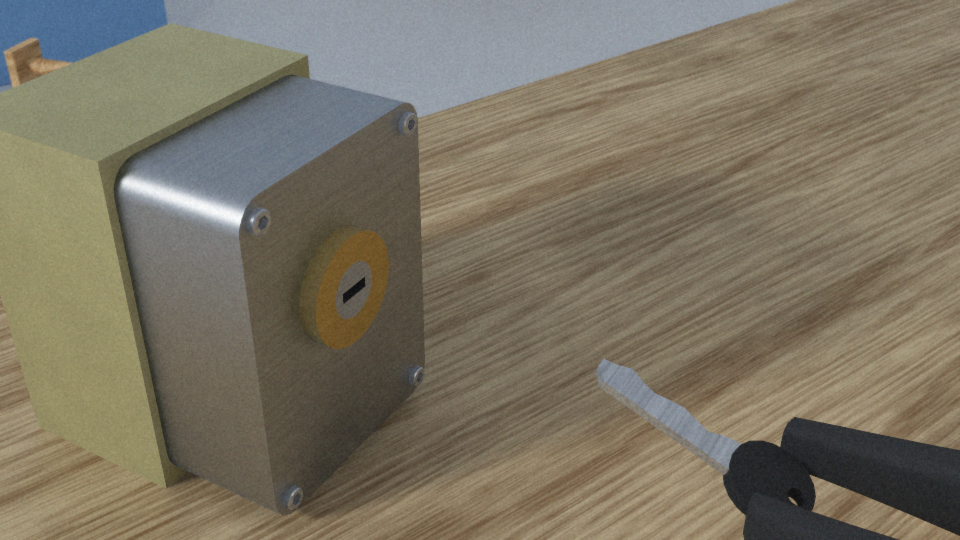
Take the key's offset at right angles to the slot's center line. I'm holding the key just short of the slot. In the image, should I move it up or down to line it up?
down
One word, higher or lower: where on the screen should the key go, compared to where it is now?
lower
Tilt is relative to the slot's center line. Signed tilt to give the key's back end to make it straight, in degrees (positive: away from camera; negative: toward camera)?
-14°
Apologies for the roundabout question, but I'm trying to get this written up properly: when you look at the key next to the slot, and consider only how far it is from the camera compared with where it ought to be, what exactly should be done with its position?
Move it farther from the camera
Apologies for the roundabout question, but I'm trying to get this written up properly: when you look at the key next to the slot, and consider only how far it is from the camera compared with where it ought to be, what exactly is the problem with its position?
It's too close to the camera
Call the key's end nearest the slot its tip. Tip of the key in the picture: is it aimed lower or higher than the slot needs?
higher
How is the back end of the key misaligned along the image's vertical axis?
Tilted down
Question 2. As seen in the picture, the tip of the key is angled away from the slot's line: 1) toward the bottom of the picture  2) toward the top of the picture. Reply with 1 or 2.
2
